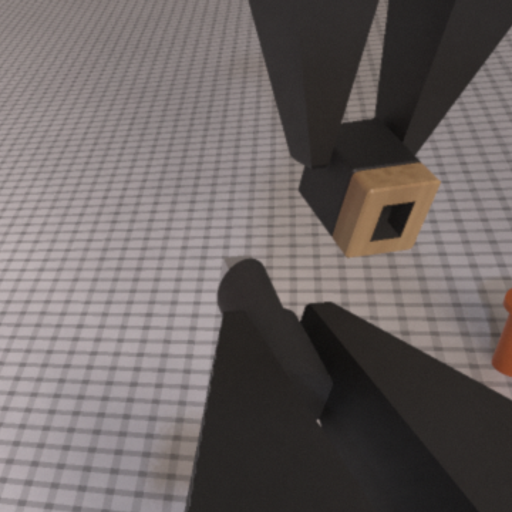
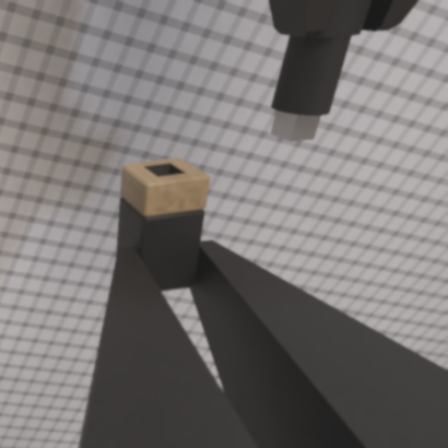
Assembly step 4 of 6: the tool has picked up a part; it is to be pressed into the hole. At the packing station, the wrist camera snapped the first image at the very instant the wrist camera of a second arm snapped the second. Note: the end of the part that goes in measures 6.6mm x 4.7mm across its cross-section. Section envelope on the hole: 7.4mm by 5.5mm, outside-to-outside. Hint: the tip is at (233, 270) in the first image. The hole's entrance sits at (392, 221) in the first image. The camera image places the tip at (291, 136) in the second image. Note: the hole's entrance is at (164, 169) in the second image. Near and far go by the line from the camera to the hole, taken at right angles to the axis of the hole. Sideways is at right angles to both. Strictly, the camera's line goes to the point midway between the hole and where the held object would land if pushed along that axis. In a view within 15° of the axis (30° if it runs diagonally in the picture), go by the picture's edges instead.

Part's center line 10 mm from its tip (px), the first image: (249, 306)
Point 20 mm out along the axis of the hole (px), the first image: (451, 293)
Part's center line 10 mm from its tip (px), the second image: (306, 83)
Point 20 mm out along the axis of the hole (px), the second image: (176, 57)
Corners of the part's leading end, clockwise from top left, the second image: (270, 134), (293, 132), (314, 139), (290, 141)
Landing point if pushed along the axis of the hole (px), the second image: (289, 145)
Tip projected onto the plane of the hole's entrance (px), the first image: (230, 265)
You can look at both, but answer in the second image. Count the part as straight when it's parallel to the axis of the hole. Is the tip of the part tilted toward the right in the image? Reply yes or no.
no
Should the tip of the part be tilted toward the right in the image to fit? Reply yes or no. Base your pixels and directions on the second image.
yes
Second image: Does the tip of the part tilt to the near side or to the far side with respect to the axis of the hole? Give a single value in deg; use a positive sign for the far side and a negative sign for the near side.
-1.5
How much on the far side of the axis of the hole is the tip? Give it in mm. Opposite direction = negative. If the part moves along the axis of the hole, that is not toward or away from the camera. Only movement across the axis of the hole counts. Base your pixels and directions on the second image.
17.5
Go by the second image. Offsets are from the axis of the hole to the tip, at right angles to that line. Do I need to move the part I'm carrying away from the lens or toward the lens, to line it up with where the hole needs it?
I need to move it toward the lens.
